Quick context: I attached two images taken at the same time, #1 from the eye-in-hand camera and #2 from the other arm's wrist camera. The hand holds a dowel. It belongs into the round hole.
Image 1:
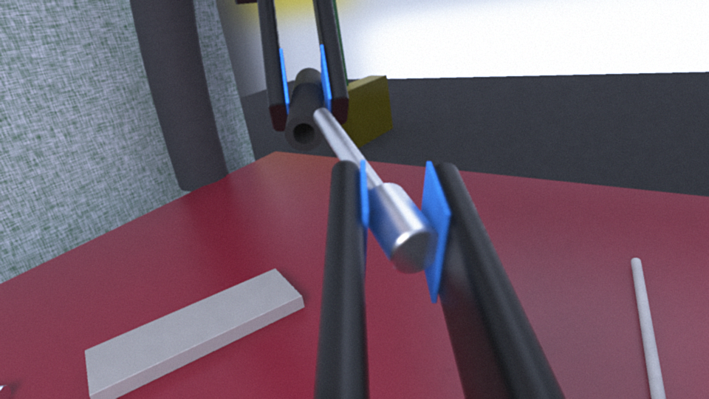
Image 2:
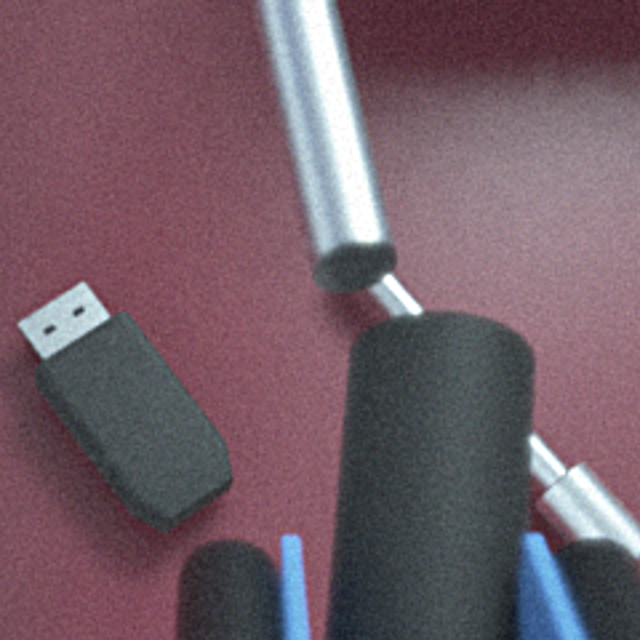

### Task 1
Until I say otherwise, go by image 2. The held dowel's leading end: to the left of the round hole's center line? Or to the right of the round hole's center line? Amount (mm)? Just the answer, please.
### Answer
6.5 mm left

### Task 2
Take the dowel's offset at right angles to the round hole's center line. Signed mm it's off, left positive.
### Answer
6.5 mm

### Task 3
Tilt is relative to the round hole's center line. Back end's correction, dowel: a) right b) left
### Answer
a

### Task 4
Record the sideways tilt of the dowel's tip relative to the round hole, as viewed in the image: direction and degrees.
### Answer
Right, 15.2°

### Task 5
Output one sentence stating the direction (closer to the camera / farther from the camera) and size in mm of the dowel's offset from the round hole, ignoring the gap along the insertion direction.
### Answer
The dowel is 7.2 mm closer to the camera.

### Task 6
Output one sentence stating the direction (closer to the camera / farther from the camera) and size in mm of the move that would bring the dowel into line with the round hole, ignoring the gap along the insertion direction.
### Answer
Move it 7.2 mm farther from the camera.
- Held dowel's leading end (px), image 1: x=322, y=116
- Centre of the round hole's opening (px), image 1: x=304, y=133
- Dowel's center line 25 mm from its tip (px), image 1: x=344, y=147
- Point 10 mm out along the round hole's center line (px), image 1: x=302, y=145
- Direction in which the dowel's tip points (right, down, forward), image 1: [-0.31, -0.51, 0.80]
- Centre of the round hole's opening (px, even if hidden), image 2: x=441, y=362
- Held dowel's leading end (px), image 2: x=354, y=266
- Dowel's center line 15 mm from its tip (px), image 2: x=314, y=92
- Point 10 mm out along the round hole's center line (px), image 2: x=449, y=243
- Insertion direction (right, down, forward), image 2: [-0.10, 0.94, -0.33]
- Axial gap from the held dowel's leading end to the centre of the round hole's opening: 2.7 mm
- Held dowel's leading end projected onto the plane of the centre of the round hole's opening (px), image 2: x=352, y=300
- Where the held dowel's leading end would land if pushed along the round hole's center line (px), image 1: x=322, y=113
